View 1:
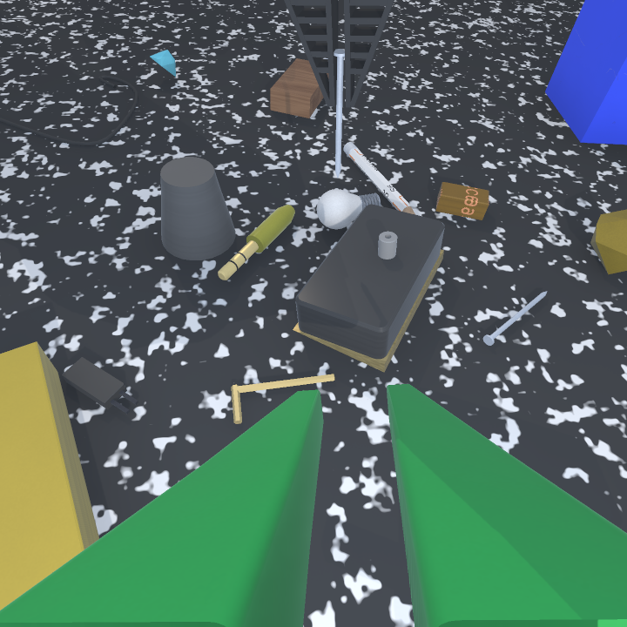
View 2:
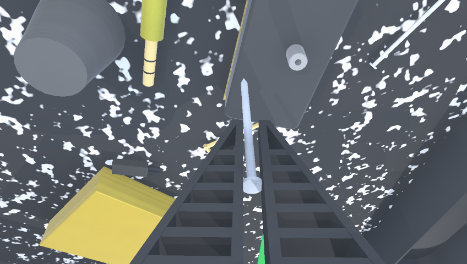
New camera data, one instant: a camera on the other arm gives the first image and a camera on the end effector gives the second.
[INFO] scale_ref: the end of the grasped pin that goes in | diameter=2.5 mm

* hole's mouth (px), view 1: [388, 236]
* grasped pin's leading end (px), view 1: [337, 178]
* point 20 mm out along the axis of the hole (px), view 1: [390, 201]
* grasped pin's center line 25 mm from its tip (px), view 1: [338, 125]
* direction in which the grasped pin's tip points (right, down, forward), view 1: [0.02, 0.67, 0.74]
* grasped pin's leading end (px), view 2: [243, 78]
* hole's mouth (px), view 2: [298, 62]
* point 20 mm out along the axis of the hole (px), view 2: [305, 83]
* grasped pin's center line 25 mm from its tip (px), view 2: [246, 116]
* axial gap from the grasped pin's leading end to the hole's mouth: 26 mm
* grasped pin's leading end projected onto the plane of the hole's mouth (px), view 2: [243, 51]
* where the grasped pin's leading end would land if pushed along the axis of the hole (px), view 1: [338, 223]
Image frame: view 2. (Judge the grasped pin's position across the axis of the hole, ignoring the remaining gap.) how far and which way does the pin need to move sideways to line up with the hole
24 mm right
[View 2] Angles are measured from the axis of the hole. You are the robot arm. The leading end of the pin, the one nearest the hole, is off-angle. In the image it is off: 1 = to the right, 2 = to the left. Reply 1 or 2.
2
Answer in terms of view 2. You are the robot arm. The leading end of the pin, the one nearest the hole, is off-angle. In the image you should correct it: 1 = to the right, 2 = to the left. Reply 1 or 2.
1
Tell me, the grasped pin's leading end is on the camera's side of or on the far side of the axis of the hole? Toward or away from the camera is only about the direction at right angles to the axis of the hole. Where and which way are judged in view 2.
camera's side
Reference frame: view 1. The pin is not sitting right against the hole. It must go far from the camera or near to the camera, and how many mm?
Near to the camera, by 10 mm.
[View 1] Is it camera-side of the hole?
No.
